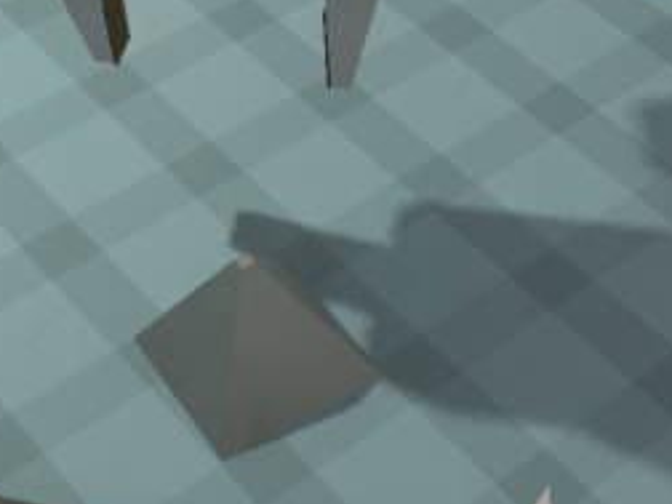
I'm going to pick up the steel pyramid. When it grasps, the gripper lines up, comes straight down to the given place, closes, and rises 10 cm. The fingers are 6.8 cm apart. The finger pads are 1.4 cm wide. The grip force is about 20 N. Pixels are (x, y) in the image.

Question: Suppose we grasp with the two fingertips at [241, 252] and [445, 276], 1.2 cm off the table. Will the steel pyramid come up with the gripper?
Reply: No
